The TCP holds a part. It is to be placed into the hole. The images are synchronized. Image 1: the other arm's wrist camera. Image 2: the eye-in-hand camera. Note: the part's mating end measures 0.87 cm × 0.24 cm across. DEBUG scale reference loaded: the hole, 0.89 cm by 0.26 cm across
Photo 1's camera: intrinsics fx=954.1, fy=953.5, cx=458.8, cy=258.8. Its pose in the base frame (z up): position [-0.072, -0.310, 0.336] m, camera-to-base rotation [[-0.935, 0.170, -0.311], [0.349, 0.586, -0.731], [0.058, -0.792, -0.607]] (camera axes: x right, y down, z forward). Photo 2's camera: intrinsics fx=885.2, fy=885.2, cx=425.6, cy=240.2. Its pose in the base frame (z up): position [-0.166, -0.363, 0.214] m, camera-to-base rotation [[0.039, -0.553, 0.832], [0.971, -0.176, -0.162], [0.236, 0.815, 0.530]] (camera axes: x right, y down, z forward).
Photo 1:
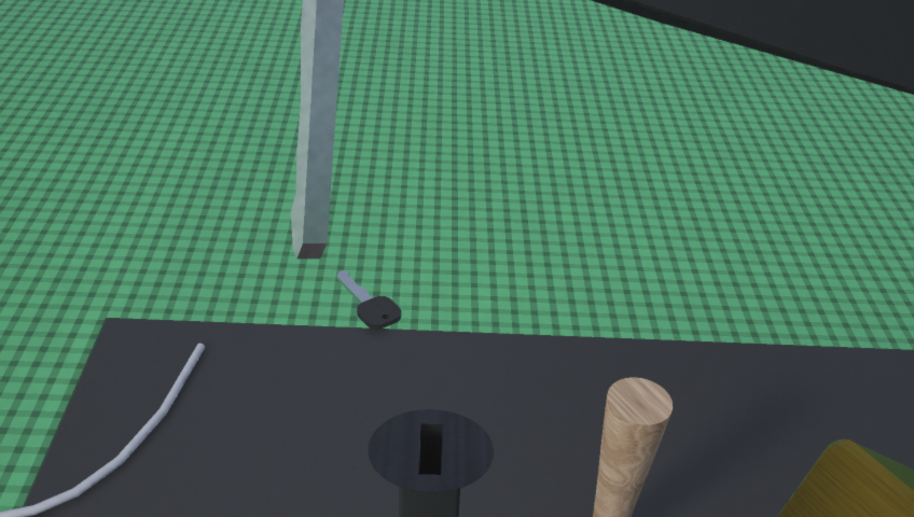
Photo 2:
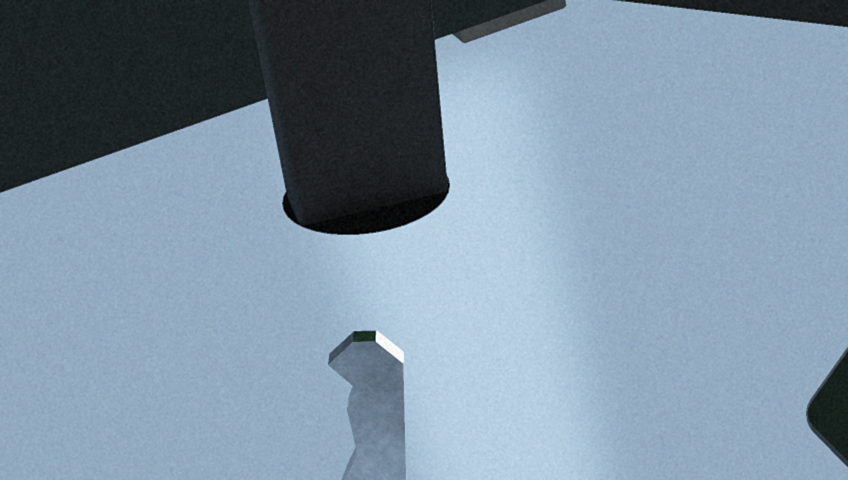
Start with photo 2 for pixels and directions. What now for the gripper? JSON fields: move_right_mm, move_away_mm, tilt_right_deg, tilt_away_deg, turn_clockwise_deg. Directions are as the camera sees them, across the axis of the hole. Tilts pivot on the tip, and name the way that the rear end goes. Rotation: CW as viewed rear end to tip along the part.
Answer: {"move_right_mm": 2.3, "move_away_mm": -13.4, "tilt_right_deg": 6, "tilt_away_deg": 5, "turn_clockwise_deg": 16}
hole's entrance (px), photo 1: (431, 448)
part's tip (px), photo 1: (306, 254)
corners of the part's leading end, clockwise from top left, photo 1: (293, 249), (316, 249), (320, 258), (296, 259)
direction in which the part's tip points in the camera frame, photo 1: [-0.12, 0.92, 0.38]
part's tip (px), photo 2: (364, 336)
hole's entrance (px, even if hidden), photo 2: (366, 190)
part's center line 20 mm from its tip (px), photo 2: (371, 474)
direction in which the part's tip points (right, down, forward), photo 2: [-0.01, -0.90, -0.43]
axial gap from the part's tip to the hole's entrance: 25.5 mm
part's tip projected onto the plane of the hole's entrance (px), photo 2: (332, 133)
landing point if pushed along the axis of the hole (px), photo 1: (314, 445)
